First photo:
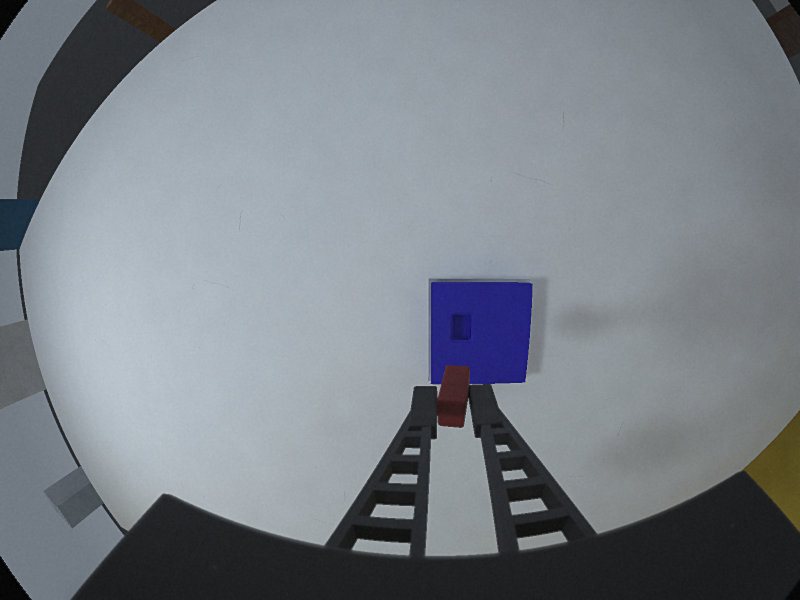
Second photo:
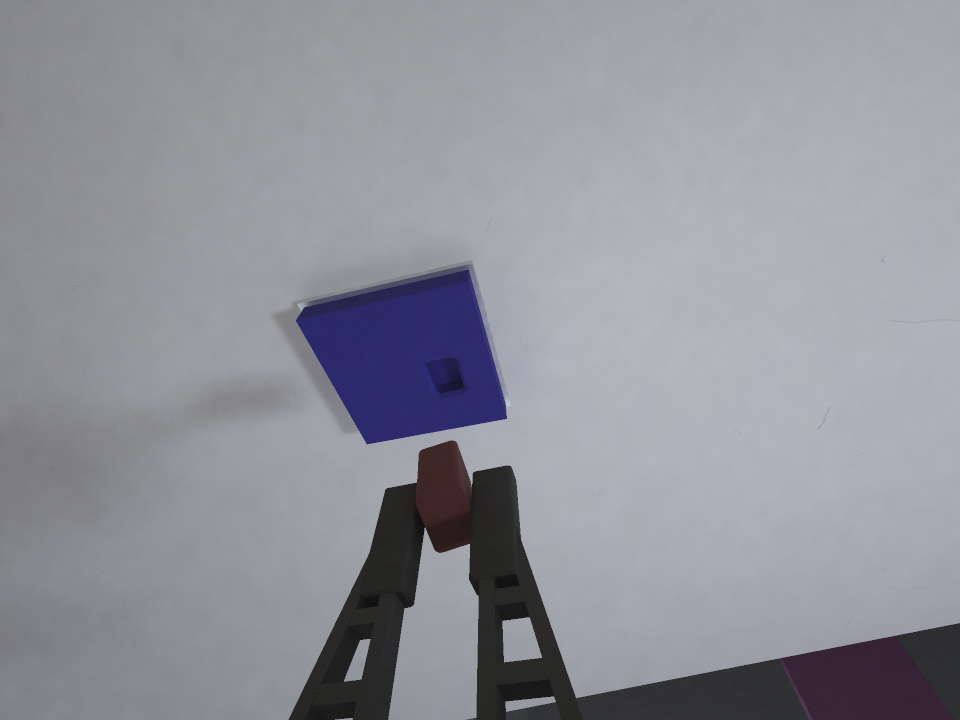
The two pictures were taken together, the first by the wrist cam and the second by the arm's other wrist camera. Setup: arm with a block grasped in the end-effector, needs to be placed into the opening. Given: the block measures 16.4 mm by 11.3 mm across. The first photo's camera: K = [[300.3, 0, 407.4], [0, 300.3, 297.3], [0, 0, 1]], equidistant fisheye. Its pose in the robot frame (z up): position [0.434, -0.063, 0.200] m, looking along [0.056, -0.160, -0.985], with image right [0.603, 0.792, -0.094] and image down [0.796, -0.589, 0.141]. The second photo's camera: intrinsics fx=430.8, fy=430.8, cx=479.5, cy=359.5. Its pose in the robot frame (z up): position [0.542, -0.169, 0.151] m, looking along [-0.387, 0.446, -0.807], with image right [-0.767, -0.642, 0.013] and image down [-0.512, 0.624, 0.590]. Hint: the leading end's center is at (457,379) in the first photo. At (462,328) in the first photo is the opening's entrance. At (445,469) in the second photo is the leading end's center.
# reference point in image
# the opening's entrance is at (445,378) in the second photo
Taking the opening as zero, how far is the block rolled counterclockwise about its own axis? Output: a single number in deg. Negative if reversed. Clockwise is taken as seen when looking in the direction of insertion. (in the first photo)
+2
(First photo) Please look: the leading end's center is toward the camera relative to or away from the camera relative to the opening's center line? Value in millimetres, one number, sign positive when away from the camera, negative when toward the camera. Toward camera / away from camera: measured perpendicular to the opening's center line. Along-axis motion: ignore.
+8.8
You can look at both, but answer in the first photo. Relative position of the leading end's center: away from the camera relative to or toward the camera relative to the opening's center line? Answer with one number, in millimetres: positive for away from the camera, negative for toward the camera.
+8.8
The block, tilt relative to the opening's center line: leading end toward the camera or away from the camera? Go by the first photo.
toward
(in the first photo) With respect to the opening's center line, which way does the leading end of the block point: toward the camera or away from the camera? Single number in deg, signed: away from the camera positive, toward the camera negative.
-15
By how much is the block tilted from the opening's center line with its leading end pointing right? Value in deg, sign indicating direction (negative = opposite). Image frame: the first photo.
+14
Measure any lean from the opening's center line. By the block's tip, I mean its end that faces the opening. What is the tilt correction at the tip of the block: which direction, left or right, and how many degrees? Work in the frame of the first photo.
Left, 14°
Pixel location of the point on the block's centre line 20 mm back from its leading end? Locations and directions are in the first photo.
(451,409)
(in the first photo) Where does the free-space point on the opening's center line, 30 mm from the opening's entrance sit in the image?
(466,341)
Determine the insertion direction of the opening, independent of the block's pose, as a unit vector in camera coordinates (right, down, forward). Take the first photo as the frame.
[0.09, -0.14, 0.99]
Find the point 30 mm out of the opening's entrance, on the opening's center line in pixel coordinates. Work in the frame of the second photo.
(440,431)
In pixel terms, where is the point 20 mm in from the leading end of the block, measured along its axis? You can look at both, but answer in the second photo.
(447,513)
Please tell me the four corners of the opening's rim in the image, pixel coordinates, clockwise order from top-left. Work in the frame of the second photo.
(424,364), (453,358), (464,390), (437,396)
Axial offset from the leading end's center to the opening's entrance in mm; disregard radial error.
56.6 mm
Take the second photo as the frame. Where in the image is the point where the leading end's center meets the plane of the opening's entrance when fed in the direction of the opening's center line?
(452,354)
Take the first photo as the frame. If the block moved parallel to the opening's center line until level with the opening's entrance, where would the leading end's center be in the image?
(452,344)
